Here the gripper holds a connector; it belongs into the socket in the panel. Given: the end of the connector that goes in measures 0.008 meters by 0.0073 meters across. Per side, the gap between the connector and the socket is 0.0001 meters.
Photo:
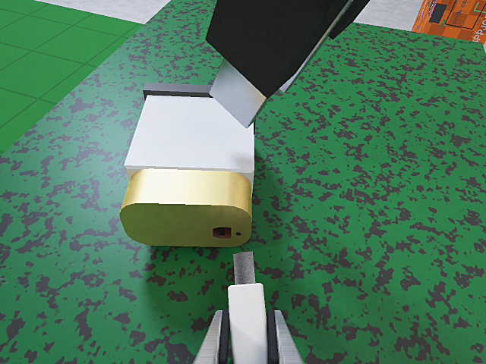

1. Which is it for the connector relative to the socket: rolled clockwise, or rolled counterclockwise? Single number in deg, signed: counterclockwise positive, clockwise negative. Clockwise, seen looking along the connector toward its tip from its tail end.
3
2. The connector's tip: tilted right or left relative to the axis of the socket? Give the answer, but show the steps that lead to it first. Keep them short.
Tip at (242, 254)
30 mm back along its center line: (249, 340)
If it were straight, that would be at (241, 336)
The difference has a component of 8.5 px right
At about 3.0 px/mm, that's 8.5 / 3.0 = 2.8 mm
Its tail end leans asin(2.8 / 30) = 5° that way, so its tip points left
So: left
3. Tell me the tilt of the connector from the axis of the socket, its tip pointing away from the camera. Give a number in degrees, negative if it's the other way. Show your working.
If it were straight, the connector would be seen about 60° from end-on
It's seen about 75° from end-on
Its tail end leans 75 - 60 = 15° farther from the camera, so its tip points closer to the camera
So: -15
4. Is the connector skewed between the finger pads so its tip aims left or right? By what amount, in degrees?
left, 5°
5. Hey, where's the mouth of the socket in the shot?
(221, 232)
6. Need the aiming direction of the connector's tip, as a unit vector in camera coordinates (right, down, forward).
[-0.08, -0.88, 0.46]
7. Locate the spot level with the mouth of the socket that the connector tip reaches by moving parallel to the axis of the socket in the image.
(243, 232)
